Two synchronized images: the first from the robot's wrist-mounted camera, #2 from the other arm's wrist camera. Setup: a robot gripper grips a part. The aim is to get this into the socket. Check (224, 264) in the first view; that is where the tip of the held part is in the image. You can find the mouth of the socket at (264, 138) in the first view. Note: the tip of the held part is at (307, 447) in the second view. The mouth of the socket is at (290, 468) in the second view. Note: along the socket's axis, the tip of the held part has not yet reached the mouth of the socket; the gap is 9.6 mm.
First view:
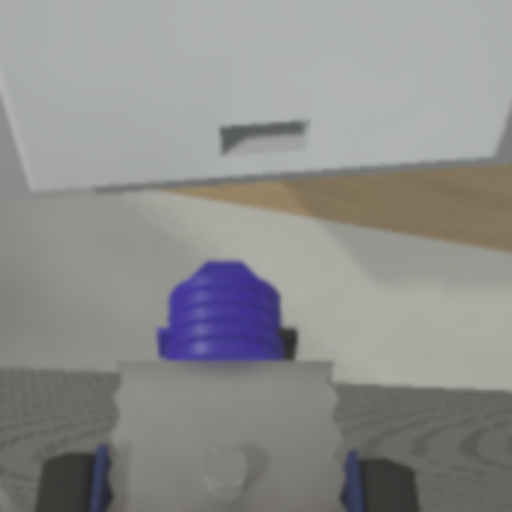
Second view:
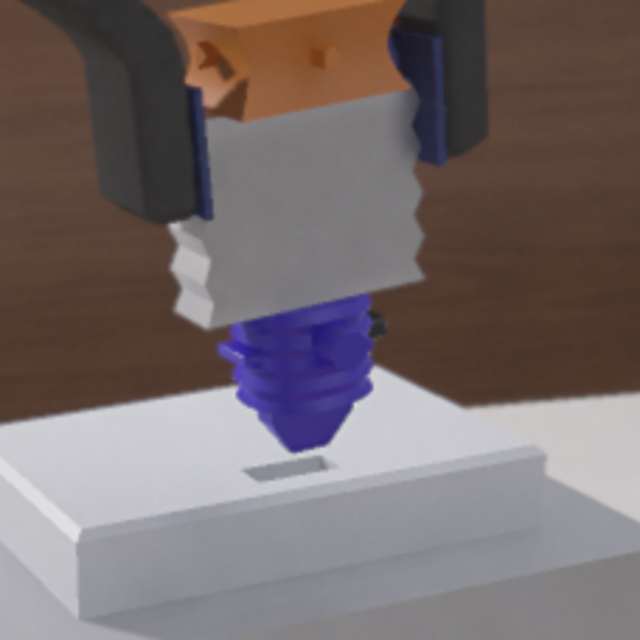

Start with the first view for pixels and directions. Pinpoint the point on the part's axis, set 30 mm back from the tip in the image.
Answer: (225, 441)
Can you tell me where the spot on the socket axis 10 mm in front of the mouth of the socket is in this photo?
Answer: (272, 188)
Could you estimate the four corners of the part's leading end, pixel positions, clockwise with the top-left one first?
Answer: (207, 260), (241, 260), (241, 268), (207, 268)
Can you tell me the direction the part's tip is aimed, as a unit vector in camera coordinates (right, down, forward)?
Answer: [0.01, -0.81, 0.59]
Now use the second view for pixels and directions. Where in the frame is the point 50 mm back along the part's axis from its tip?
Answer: (286, 50)
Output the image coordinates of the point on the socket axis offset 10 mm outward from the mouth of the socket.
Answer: (291, 400)
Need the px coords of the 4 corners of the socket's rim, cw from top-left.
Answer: (239, 469), (320, 454), (341, 467), (259, 482)
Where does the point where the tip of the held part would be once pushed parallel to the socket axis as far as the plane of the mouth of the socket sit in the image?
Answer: (305, 517)
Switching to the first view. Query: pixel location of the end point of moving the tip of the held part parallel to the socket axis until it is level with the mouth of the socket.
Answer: (219, 218)
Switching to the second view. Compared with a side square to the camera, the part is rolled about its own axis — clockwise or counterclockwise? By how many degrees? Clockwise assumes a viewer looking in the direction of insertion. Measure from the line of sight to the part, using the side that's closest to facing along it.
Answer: Counterclockwise, 28 degrees
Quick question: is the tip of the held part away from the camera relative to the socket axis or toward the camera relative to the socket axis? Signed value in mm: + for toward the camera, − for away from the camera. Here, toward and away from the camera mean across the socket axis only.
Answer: 17.6
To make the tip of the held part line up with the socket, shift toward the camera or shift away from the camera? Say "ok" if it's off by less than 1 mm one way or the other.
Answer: Away
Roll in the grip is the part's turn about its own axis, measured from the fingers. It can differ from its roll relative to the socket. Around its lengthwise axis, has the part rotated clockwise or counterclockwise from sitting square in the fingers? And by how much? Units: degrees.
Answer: 0 degrees
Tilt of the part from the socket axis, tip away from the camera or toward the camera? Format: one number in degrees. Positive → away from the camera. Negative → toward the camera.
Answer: 2
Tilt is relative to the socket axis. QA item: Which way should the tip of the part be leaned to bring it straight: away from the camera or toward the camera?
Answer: The tip should be leaned 2° toward the camera.
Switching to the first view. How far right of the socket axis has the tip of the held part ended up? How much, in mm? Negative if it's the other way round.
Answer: -8.4
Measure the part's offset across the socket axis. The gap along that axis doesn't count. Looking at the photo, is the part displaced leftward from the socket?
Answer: Yes
